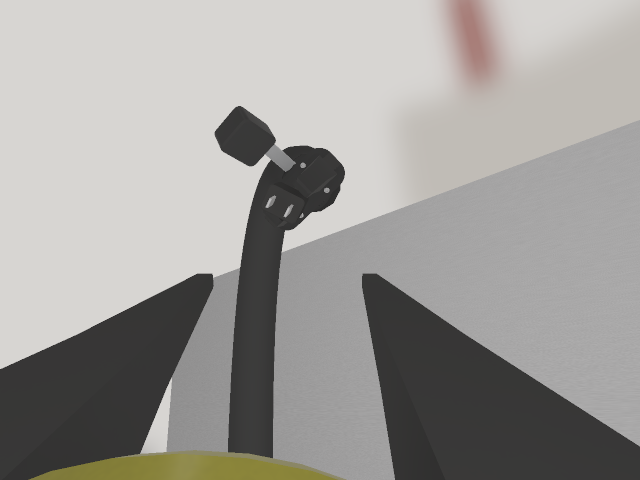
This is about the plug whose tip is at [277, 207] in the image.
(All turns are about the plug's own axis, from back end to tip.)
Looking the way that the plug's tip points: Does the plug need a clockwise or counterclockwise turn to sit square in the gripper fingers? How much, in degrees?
counterclockwise, 20°

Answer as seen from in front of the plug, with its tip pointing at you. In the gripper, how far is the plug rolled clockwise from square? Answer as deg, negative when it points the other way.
-20

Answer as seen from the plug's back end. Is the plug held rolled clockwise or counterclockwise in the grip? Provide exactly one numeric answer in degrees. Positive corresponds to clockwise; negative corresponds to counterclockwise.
+20
